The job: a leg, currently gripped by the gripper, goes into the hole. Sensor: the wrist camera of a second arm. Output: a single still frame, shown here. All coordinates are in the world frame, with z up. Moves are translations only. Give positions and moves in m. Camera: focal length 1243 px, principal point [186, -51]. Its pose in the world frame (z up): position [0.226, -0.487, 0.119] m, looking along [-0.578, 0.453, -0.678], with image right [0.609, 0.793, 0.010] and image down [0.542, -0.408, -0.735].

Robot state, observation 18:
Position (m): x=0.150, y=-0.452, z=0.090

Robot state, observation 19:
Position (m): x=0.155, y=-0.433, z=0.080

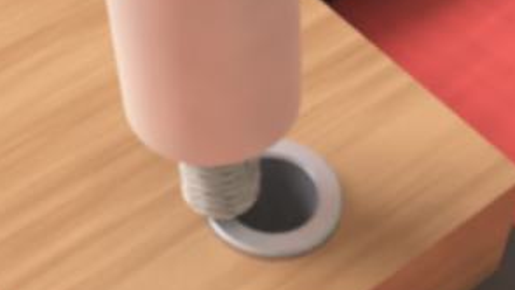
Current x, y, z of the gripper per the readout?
x=0.155, y=-0.433, z=0.080

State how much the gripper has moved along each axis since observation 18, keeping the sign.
x=0.005, y=0.019, z=-0.010

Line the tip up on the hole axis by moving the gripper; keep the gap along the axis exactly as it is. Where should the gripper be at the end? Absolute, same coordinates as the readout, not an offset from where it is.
x=0.159, y=-0.428, z=0.080
